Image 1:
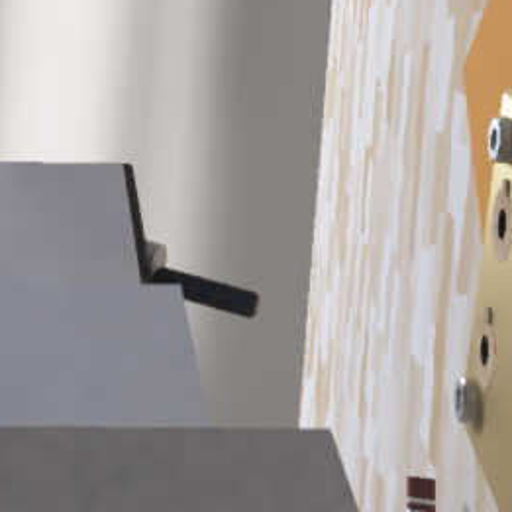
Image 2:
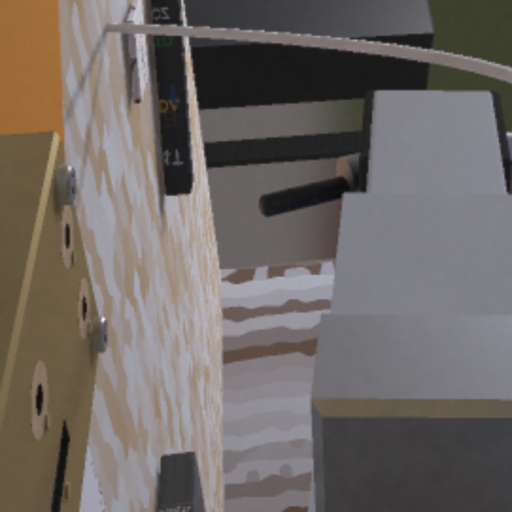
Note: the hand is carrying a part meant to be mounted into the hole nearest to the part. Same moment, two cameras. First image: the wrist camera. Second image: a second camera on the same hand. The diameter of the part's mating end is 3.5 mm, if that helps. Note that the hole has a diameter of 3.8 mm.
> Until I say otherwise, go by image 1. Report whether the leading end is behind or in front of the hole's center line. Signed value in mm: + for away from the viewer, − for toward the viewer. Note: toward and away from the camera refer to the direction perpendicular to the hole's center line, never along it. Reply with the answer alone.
3
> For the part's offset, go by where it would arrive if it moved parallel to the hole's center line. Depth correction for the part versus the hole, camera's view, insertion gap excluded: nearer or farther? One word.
nearer
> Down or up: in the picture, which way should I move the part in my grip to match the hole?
down
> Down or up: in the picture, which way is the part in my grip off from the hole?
up
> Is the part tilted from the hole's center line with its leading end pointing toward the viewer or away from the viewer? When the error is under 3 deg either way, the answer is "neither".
toward
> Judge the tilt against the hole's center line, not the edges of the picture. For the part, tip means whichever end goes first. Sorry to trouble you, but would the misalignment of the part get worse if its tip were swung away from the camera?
No
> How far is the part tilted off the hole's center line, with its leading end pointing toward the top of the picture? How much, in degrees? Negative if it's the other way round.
-9
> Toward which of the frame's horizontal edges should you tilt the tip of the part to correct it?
Toward the top edge
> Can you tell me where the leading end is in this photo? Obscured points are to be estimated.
[257, 306]
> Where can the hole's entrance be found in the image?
[484, 350]
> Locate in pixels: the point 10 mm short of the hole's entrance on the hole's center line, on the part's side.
[401, 341]
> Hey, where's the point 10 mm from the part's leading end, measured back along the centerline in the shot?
[183, 285]
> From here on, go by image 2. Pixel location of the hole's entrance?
[67, 236]
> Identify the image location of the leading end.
[260, 207]
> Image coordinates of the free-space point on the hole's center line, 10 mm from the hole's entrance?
[138, 229]
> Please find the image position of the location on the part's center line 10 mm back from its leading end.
[322, 191]
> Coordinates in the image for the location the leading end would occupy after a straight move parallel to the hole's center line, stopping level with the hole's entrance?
[71, 223]
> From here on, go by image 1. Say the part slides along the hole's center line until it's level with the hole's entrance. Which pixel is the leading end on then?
[479, 331]
